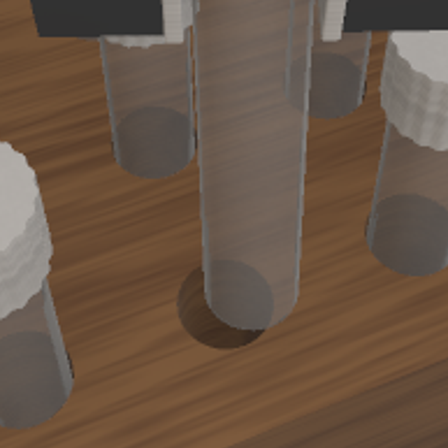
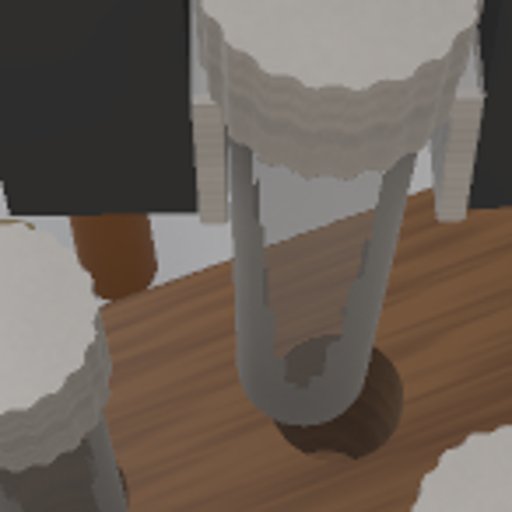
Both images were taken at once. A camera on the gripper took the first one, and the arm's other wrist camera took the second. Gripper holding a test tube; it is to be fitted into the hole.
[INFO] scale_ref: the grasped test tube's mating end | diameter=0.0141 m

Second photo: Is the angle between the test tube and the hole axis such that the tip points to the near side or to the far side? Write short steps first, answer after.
If it were straight, the test tube would be seen about 22° from end-on
It's seen about 15° from end-on
Its back end leans 22 - 15 = 7° to the near side, so its tip points to the far side
Answer: Far side
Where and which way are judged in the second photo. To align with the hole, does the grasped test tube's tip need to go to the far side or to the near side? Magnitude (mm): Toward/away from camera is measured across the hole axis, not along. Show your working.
The second photo: tip at (301, 364), hole at (336, 396)
The first photo: tip at (251, 292), hole at (225, 303)
Let g be the gap along the axis, d the offset away from the second photo's camera, and s the offset to the right in the second photo
s ≈ -4.1 mm
In the second photo it looks 3.1 mm out along the axis: 0.35 g + 0.94 d + 0.03 s = 3.1
In the first photo it looks 1.6 mm out along the axis: 0.44 g - 0.89 d + 0.07 s = 1.6
Solving: g = 6.4 mm, d = 1.0 mm
Answer: 1.0 mm to the near side
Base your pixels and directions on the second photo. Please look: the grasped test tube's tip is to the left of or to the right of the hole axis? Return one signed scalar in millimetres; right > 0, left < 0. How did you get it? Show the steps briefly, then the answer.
Tip at (301, 364), hole at (336, 396)
Gap along the axis ≈ 6.3 mm
Pushed straight in, it lands at (300, 385)
Its miss has a component of 36.1 px left
Scale that way ≈ 8.91 px/mm
Offset = 36.1 / 8.91 = 4.1 mm
Answer: -4.1
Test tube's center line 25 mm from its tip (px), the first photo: (251, 189)
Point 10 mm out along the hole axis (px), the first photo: (224, 272)
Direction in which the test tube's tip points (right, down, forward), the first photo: [0.03, 0.74, 0.67]
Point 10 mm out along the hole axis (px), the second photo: (339, 363)
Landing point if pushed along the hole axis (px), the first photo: (250, 311)
